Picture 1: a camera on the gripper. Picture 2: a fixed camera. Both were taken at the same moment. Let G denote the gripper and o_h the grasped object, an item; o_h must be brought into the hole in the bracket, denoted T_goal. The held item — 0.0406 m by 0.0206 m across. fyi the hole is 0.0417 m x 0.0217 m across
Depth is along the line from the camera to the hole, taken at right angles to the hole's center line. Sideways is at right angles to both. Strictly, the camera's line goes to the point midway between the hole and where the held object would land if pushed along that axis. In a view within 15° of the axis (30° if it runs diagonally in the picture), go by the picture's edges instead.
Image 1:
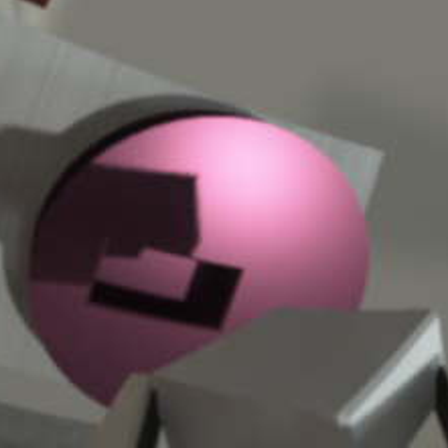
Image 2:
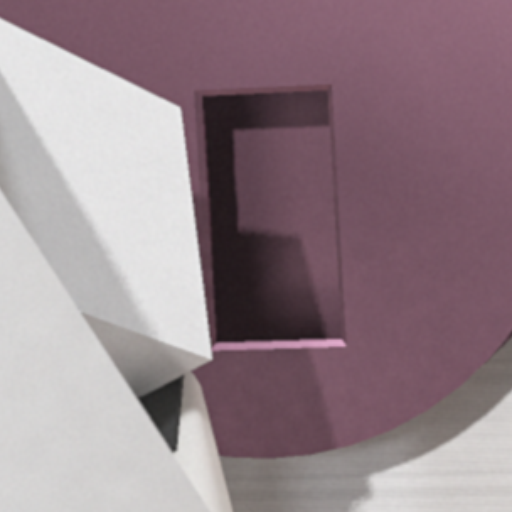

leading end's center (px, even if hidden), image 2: x=145, y=262
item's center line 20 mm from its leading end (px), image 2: x=40, y=219
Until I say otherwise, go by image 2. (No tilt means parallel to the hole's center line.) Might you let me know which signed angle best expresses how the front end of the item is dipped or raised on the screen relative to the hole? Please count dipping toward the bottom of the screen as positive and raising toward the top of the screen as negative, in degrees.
+31.5°
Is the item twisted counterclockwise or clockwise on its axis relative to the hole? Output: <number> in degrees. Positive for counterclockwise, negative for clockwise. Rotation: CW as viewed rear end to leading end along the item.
21.8
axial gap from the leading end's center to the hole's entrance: 52 mm
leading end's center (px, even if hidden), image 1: x=225, y=377
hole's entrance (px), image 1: x=166, y=288
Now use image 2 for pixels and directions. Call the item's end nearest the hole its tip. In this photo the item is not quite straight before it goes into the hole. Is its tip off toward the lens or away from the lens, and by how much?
Toward the lens, 15.2°
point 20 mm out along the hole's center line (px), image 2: x=229, y=234
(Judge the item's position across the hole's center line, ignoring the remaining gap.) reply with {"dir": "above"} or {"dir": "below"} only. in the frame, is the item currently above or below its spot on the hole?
{"dir": "above"}
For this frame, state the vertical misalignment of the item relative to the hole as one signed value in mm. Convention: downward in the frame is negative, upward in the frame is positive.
+1 mm
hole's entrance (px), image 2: x=270, y=218
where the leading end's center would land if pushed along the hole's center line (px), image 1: x=168, y=285
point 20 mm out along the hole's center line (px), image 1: x=183, y=318
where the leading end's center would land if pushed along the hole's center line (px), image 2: x=263, y=215
